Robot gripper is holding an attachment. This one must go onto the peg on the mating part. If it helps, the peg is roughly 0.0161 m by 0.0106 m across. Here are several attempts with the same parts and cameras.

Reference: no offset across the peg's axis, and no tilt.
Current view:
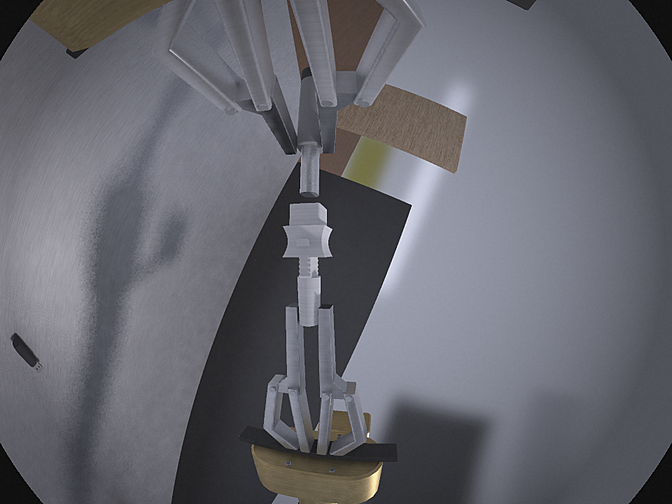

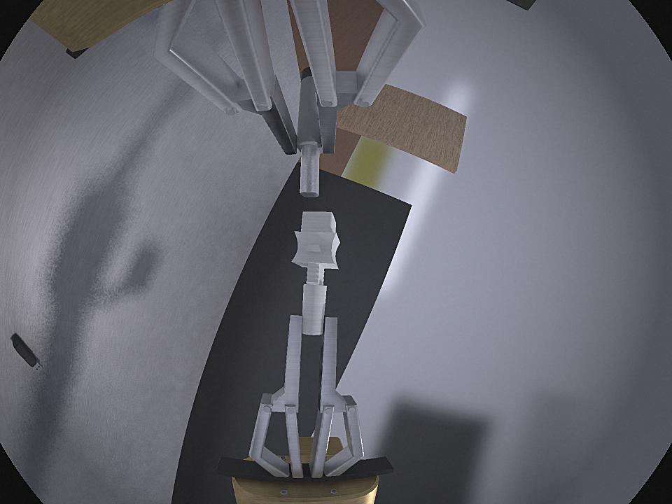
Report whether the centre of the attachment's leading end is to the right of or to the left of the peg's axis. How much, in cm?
right, 0.72 cm
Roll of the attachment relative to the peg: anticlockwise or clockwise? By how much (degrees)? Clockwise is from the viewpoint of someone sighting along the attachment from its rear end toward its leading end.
clockwise, 2 deg
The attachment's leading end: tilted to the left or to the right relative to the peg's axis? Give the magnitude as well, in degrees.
right, 4 deg

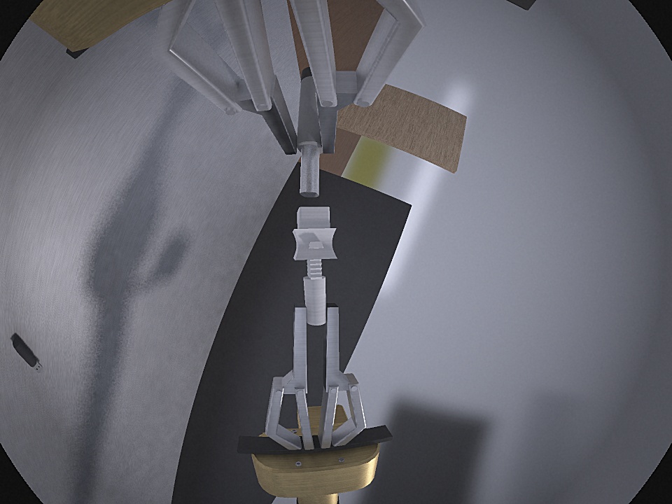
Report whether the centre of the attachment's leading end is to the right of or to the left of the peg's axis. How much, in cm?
right, 0.19 cm
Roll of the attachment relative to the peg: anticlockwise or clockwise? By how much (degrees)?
clockwise, 20 deg
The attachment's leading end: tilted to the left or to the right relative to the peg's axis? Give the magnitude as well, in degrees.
left, 2 deg

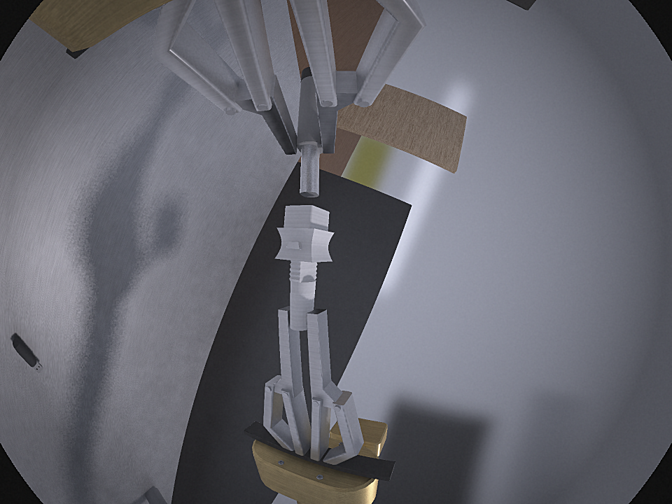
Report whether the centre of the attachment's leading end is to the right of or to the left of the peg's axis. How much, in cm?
left, 0.07 cm
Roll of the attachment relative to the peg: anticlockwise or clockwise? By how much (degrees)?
anticlockwise, 15 deg
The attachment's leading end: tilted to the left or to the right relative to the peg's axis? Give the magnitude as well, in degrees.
right, 4 deg

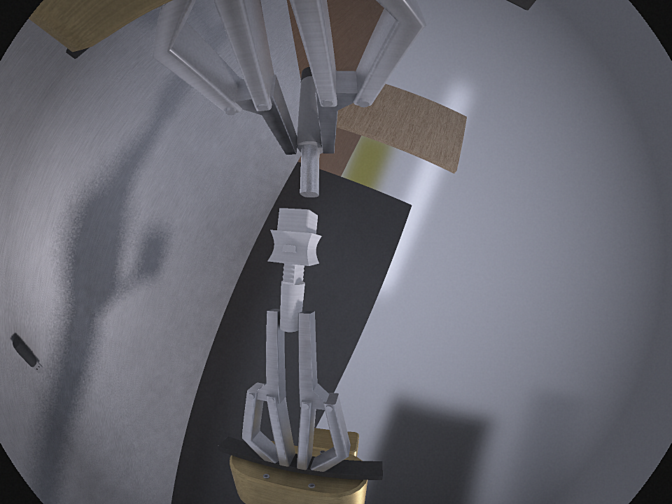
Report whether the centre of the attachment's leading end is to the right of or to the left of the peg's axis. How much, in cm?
left, 0.60 cm
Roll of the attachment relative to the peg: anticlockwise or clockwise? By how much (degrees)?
0 deg
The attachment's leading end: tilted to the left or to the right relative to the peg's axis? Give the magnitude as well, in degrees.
right, 5 deg

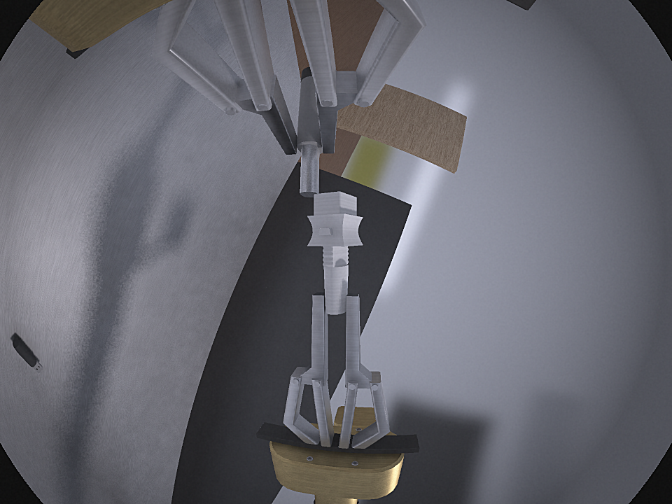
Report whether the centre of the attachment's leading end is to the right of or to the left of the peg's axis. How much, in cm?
right, 1.68 cm
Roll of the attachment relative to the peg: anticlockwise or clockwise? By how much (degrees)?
anticlockwise, 21 deg
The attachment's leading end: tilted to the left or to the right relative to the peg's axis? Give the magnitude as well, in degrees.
0 deg
